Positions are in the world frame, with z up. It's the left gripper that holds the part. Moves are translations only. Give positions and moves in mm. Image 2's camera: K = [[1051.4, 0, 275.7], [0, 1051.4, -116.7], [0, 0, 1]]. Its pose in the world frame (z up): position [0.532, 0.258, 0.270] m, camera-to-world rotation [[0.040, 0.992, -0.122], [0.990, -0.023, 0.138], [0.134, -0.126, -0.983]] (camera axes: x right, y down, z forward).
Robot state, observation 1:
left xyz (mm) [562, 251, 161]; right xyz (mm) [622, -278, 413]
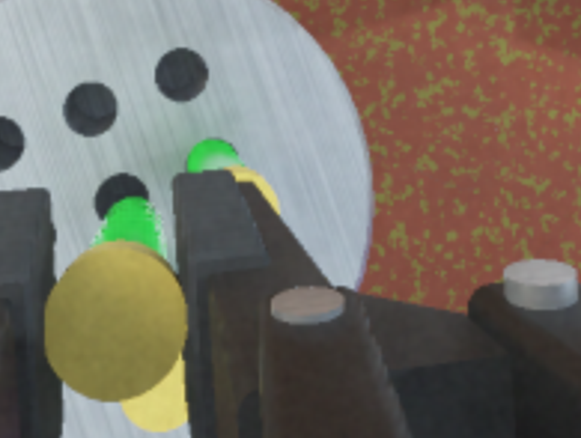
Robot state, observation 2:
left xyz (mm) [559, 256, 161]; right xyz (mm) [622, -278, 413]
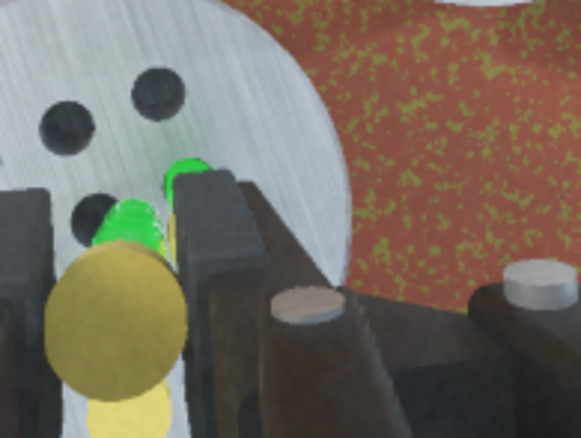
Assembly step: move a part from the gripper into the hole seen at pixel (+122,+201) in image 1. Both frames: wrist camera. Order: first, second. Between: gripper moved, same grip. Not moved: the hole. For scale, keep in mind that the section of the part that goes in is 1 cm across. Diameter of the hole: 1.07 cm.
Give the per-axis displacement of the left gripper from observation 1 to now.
[-3, 5, 0]

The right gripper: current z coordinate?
413
